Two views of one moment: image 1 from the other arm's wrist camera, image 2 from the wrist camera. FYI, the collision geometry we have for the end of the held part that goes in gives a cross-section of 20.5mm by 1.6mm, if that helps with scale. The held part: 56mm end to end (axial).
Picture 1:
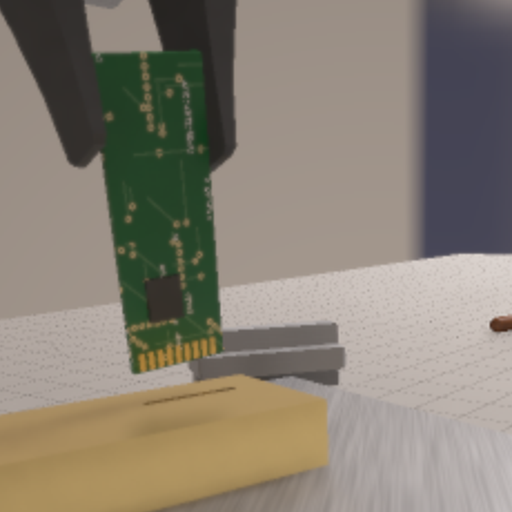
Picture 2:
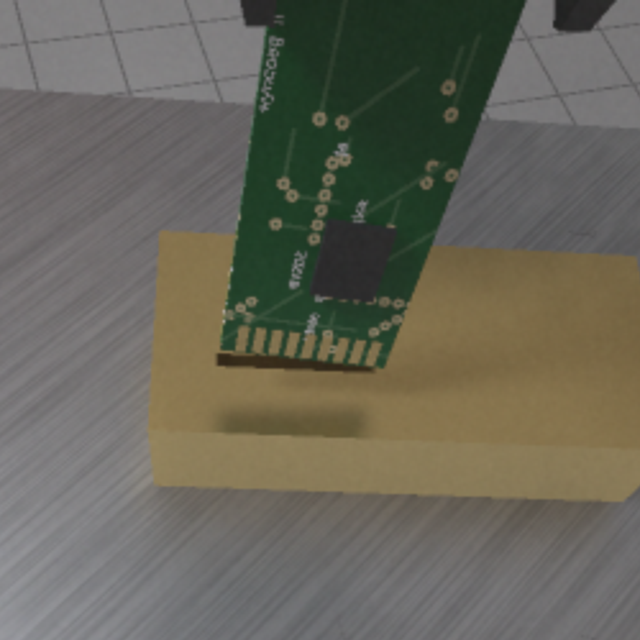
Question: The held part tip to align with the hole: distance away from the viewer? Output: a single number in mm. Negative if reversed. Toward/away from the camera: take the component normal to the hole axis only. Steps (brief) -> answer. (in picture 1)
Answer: Picture 1: lower end at [178, 362], hole at [190, 395]
Picture 2: lower end at [302, 355], hole at [296, 363]
Let g be the gap along the axis, d the offset away from picture 1's camera, and s the offset to the right in picture 1
s ≈ -1.8 mm
In picture 1 it looks 6.9 mm out along the axis: 0.97 g + 0.22 d = 6.9
In picture 2 it looks 1.0 mm out along the axis: 0.62 g - 0.74 d + 0.25 s = 1.0
Solving: g = 6.4 mm, d = 3.4 mm
=> -3.4
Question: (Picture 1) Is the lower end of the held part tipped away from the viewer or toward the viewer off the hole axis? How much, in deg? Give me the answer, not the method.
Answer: 11° away
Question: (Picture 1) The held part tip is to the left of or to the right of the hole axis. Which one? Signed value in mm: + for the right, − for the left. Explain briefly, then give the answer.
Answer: Lower end at [178, 362], hole at [190, 395]
Gap along the axis ≈ 6.3 mm
Pushed straight in, it lands at [181, 392]
Its miss has a component of 8.8 px to the left
Scale that way ≈ 4.92 px/mm
Offset = 8.8 / 4.92 = 1.8 mm
=> -1.8
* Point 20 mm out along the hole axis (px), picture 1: [181, 296]
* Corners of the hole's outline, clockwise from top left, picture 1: [141, 403], [232, 387], [237, 388], [146, 405]
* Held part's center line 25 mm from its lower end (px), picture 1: [165, 239]
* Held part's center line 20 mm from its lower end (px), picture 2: [343, 200]
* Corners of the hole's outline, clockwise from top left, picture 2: [216, 353], [374, 360], [375, 373], [216, 366]
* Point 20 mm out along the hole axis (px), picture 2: [316, 243]
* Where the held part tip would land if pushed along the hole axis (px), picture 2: [296, 387]
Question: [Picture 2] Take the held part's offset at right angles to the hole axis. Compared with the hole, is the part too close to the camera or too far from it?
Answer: Too close
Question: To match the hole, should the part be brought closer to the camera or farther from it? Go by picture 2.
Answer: Farther
